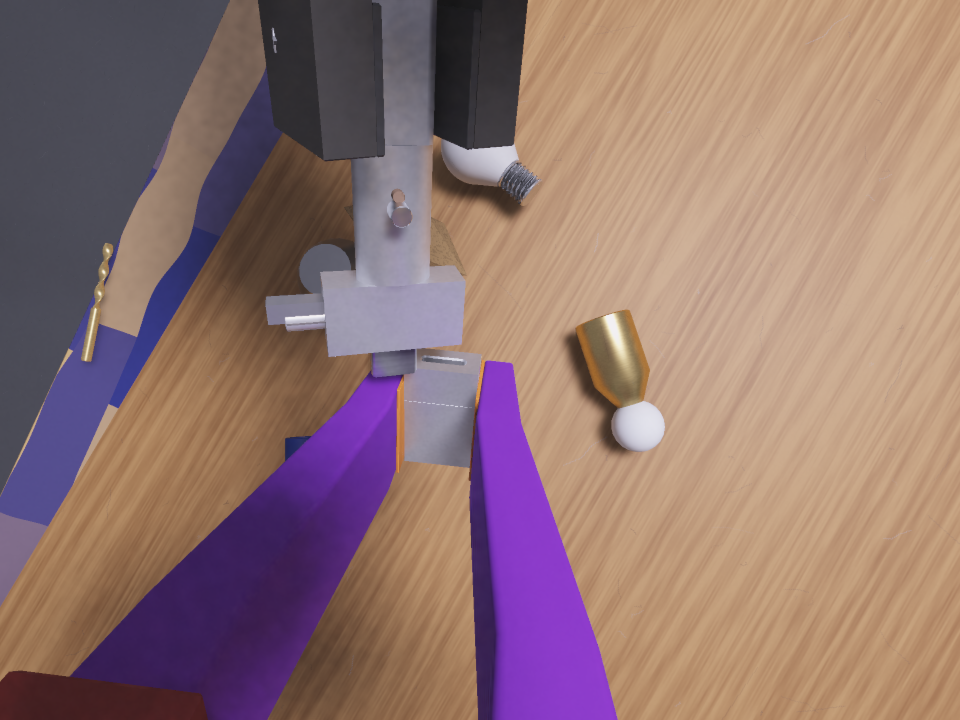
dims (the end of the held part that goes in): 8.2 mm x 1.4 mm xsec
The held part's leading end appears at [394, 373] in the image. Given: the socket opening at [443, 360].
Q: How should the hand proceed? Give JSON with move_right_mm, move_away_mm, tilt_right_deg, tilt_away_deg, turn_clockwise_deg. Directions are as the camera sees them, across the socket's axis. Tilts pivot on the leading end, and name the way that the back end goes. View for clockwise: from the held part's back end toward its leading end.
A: {"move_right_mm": 9.2, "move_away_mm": 4.8, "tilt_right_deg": 0, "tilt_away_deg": -2, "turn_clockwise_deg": 22}

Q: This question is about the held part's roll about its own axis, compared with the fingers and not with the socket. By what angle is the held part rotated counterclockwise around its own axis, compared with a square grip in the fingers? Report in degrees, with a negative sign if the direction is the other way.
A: -16.0

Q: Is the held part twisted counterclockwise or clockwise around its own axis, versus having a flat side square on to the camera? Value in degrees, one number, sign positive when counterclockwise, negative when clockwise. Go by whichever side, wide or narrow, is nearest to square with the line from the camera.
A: 9.8
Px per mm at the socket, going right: 5.2

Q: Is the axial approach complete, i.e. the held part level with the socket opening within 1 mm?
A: Yes
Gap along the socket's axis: 0 mm
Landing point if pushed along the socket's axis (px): [394, 374]
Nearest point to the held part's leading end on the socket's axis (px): [443, 359]
